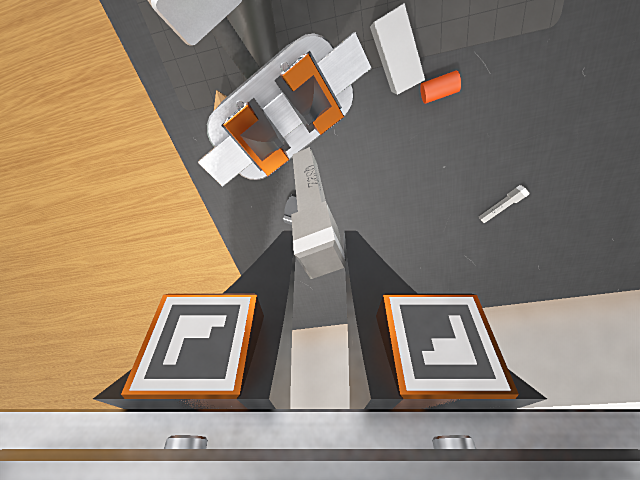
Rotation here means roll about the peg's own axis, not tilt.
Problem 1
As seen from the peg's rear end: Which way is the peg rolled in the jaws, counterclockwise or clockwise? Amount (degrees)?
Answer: Counterclockwise, 21°
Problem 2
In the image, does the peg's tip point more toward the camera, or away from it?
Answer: Away
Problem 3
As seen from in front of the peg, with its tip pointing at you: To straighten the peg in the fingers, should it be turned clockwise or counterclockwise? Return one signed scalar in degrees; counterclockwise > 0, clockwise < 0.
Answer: +21
